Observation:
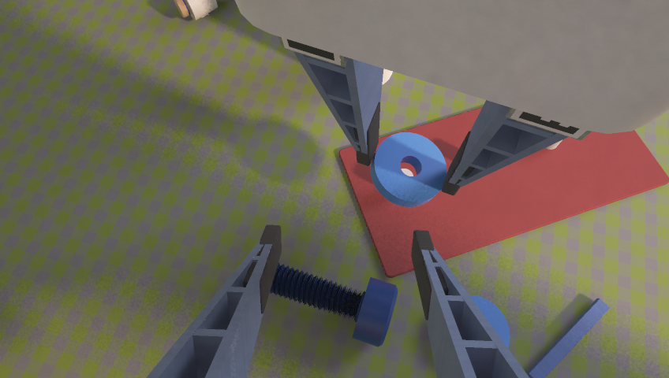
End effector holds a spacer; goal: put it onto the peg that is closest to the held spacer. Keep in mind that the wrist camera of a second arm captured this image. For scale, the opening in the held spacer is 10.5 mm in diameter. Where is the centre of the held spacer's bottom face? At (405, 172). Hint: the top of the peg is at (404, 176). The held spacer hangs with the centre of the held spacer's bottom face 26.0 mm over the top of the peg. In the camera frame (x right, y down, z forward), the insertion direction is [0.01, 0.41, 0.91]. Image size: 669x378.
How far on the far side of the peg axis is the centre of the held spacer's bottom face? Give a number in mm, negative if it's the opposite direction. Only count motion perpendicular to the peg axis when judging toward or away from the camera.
-11.1
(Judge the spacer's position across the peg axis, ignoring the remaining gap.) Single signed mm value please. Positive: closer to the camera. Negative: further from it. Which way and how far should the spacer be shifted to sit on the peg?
-11.1
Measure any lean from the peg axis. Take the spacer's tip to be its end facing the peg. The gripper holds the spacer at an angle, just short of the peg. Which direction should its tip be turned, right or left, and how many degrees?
Right, 11 degrees
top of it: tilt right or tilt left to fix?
left
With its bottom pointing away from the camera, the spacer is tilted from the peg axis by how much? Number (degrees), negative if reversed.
+1
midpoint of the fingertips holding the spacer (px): (409, 166)
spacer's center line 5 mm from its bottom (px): (408, 168)
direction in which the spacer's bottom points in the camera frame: [-0.16, 0.34, 0.93]
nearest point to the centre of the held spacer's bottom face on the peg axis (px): (411, 153)
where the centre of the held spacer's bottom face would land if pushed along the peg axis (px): (399, 194)
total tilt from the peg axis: 11 deg
